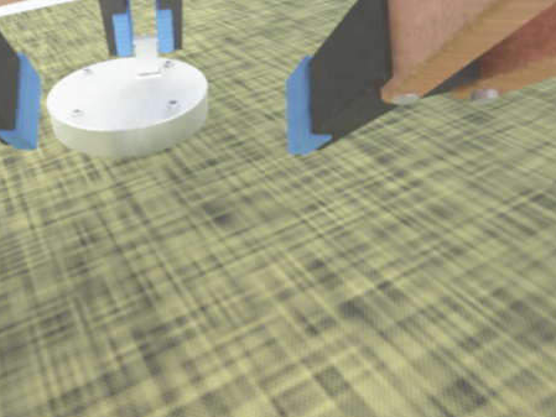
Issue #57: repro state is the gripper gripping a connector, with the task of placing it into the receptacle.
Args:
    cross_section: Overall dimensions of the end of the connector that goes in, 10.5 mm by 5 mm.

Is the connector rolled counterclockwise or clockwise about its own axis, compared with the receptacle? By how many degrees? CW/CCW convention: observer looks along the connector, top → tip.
Hard to tell from this view: probably between 22° clockwise and 7° counterclockwise. I'd look again from closer, or from another side.
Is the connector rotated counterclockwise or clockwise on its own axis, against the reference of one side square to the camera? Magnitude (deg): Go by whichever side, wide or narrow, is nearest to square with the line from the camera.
Hard to tell from this view: somewhere between 23° clockwise and 6° counterclockwise. A closer look or another angle would help.
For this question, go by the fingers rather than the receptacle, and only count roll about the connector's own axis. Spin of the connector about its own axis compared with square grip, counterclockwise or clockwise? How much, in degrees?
Unclear from this view: probably between 14° clockwise and 15° counterclockwise. A closer look or another angle would help.
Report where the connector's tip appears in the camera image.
[148, 71]
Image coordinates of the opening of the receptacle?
[148, 72]
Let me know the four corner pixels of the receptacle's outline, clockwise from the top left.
[138, 71], [159, 69], [159, 73], [138, 75]
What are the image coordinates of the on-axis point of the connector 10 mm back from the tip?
[146, 52]
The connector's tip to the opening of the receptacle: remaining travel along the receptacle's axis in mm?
0.6 mm
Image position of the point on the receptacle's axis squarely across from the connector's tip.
[148, 71]
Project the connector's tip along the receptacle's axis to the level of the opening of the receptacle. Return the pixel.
[148, 72]
